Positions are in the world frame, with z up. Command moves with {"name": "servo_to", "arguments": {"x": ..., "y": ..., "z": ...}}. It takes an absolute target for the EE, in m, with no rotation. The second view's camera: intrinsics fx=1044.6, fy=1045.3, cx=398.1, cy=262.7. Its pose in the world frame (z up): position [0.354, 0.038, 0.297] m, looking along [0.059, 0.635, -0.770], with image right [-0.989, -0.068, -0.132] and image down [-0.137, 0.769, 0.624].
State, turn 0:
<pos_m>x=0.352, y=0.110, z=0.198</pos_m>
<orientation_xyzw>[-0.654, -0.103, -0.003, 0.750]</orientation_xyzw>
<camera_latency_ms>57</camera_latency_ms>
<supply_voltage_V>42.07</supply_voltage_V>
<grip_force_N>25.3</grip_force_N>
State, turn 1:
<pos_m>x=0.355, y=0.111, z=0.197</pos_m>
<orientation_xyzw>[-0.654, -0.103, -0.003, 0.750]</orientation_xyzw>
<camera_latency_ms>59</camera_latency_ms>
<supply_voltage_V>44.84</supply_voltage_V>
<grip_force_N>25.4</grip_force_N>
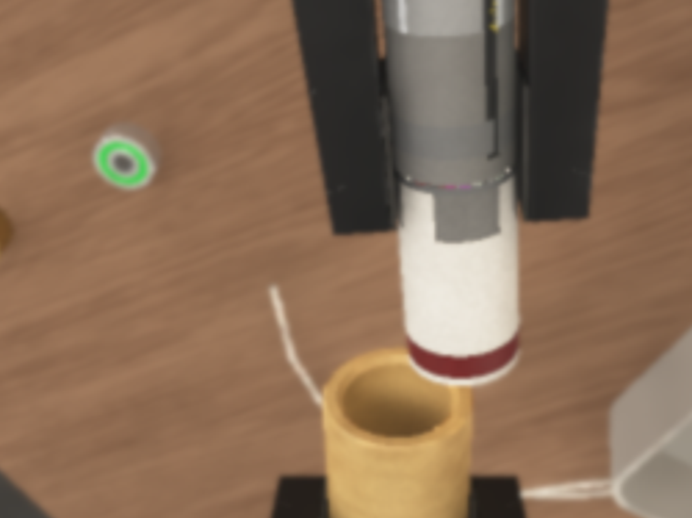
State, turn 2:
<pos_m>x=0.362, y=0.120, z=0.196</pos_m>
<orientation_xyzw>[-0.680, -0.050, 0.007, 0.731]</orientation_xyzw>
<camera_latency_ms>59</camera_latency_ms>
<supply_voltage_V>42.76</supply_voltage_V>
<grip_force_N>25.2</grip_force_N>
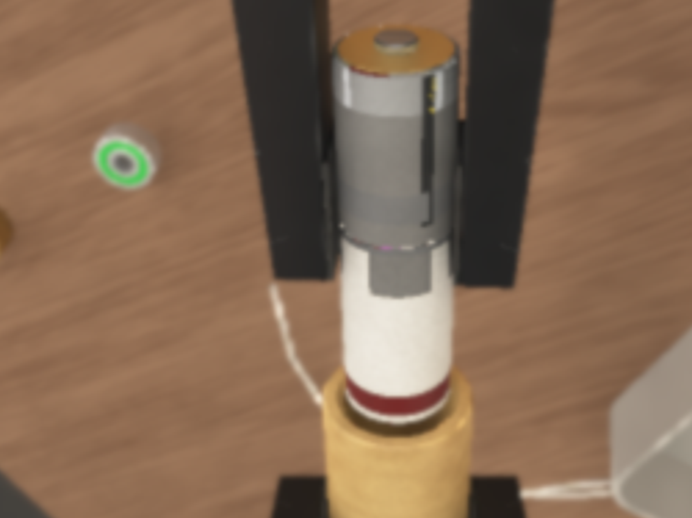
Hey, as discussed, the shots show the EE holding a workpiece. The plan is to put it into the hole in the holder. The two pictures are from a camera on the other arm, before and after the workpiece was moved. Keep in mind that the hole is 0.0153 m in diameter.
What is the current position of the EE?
x=0.362, y=0.120, z=0.196

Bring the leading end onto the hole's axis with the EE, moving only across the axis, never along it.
{"name": "servo_to", "arguments": {"x": 0.362, "y": 0.120, "z": 0.196}}

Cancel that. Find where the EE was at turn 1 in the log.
x=0.355, y=0.111, z=0.197

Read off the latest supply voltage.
42.76 V
